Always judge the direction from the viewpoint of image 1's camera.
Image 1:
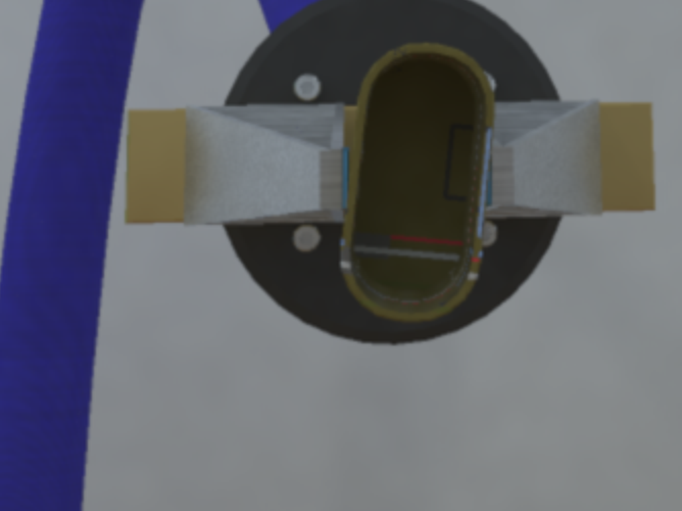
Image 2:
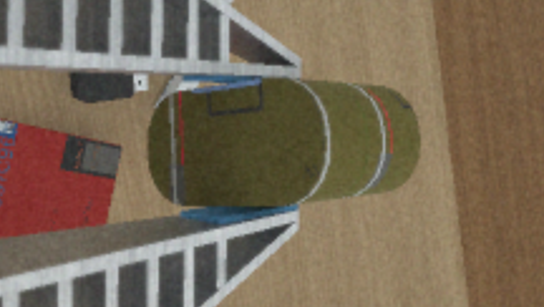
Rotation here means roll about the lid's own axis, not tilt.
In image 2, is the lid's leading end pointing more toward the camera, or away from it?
Away
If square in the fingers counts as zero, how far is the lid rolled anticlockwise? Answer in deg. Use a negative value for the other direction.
-6.5
